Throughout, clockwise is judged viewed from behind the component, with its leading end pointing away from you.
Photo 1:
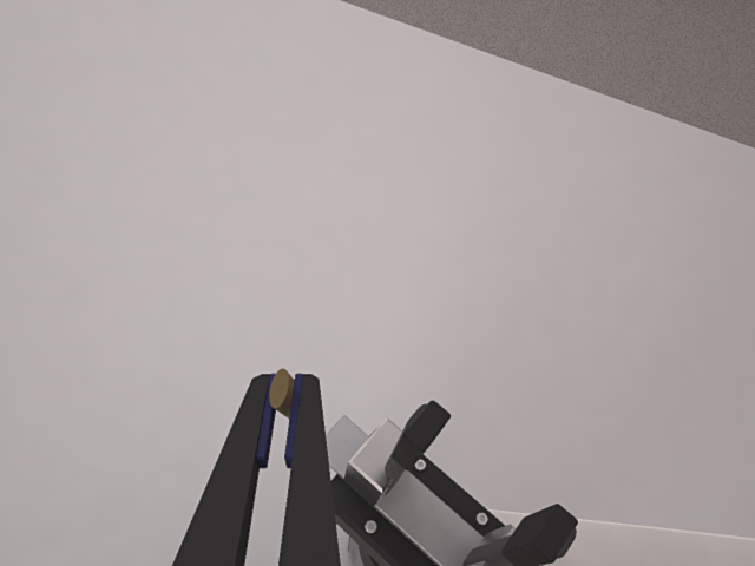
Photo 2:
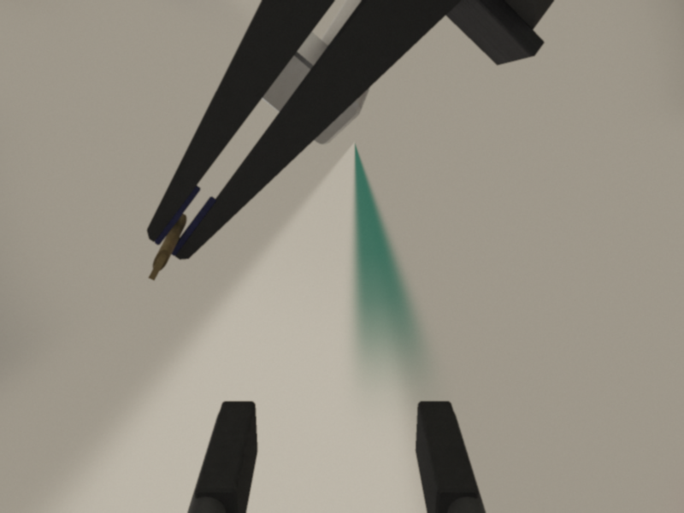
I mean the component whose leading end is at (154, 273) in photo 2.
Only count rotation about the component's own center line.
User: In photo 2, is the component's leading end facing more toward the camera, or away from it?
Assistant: Toward
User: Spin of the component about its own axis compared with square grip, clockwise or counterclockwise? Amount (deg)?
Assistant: 9° clockwise
